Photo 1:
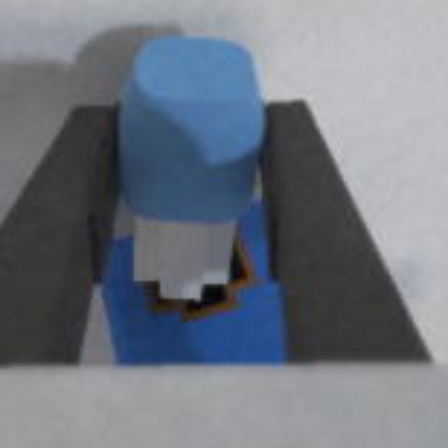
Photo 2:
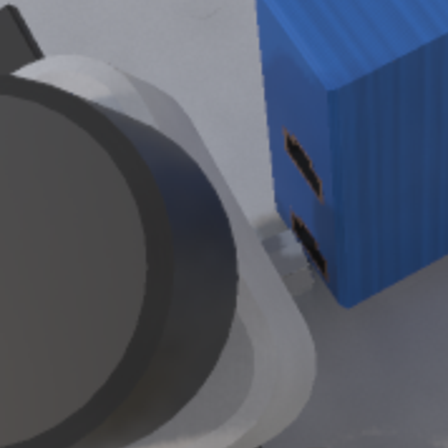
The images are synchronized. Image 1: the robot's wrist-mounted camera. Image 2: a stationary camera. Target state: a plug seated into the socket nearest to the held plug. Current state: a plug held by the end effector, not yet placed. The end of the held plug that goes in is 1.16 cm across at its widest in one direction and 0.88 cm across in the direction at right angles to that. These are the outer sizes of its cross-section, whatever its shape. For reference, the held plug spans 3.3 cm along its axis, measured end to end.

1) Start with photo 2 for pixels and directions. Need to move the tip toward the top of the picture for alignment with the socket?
yes

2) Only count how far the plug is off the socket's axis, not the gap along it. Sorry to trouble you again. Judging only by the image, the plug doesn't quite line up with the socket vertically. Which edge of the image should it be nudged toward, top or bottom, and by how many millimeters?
Top, 1.7 mm

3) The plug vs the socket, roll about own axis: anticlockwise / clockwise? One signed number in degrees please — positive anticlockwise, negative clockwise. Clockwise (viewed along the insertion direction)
-18

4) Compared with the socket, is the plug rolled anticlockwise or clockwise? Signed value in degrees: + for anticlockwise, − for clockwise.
-18

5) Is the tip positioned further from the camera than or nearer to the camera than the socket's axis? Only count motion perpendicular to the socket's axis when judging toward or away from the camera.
nearer

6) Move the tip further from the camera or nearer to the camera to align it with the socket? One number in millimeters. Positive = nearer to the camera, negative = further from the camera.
-0.7

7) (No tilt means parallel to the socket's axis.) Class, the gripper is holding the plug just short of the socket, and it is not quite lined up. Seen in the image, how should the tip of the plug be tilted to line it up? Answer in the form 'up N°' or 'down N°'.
up 6°

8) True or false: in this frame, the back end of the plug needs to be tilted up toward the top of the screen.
False

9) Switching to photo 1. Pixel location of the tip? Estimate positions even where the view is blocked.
x=180, y=260

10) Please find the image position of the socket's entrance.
x=195, y=269

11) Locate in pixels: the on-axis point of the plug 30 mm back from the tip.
x=193, y=90

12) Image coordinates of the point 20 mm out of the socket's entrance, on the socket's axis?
x=187, y=168

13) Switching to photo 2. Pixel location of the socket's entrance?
x=309, y=245

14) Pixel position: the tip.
x=302, y=258

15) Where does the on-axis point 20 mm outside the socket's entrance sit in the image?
x=219, y=293

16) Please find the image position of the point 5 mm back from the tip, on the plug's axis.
x=278, y=268

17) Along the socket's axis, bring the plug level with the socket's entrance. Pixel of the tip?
x=314, y=252

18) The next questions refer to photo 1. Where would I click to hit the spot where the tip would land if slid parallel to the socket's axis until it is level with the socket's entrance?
x=182, y=272

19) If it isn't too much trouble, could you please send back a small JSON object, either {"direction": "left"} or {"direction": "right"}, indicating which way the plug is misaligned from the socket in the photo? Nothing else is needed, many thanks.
{"direction": "left"}
